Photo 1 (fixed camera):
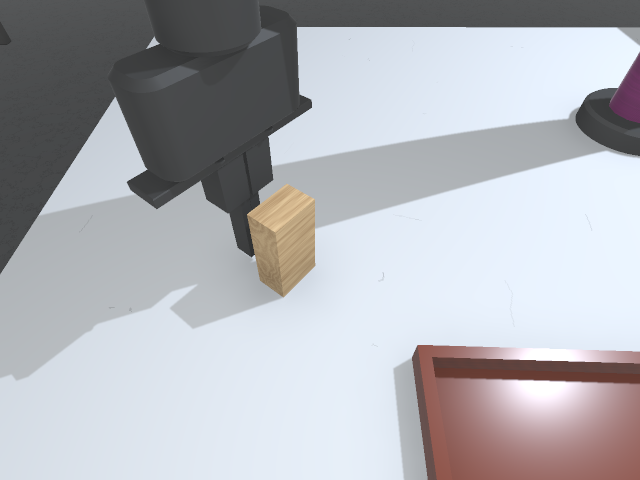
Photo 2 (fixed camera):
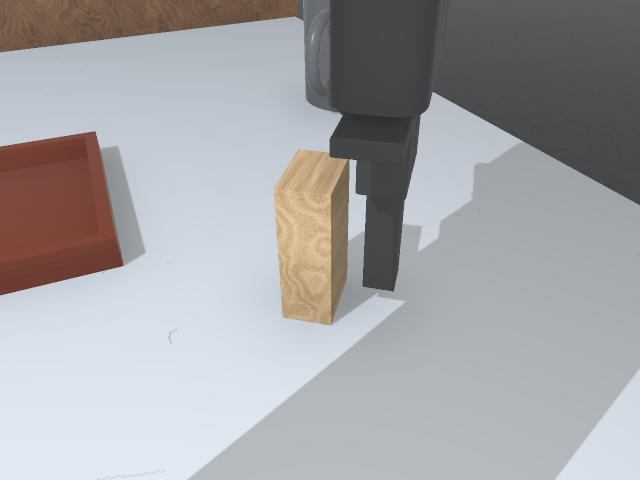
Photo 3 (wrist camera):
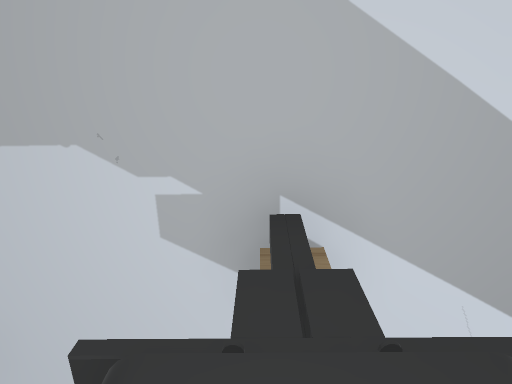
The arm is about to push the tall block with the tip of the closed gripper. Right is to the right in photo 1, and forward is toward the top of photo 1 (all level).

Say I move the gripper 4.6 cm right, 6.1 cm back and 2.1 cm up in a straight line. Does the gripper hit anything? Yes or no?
Yes
